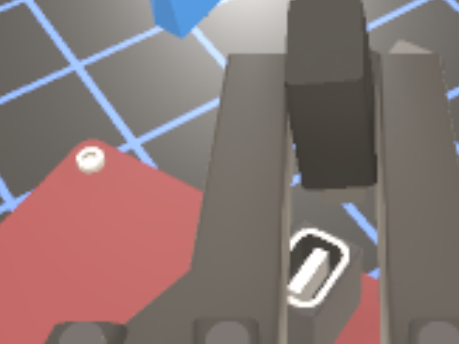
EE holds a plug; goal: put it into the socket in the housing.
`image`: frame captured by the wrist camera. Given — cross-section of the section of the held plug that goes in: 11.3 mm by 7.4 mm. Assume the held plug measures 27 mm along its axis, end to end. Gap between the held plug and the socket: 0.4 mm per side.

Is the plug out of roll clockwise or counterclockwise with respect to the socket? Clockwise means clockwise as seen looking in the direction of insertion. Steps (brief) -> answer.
Across its bottom, its midline runs from (319, 177) to (369, 173)
Matched to the socket, that would run from (323, 167) to (366, 183)
So it's rolled about 31° counterclockwise
Answer: Counterclockwise
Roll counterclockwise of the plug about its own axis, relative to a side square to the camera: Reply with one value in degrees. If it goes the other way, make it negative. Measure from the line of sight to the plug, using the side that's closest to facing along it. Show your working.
Across its bottom, its midline runs from (319, 177) to (369, 173)
Square to the camera, that would run from (320, 179) to (369, 171)
So it's rolled about 6° clockwise
Answer: -6
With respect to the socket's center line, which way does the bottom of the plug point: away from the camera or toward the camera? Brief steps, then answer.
Bottom at (344, 175)
20 mm back along its center line: (330, 77)
If it were straight, that would be at (346, 83)
The difference has a component of 6.1 px away from the camera
At about 5.45 px/mm, that's 6.1 / 5.45 = 1.1 mm
Its upper end leans asin(1.1 / 20) = 3° that way, so its bottom points toward the camera
Answer: Toward
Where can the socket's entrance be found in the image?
(307, 267)
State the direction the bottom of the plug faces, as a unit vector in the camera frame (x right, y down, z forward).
[0.10, 0.72, 0.69]
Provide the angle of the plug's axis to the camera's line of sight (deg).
41
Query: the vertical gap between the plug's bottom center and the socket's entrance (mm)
22.3
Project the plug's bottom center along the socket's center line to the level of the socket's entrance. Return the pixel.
(343, 260)
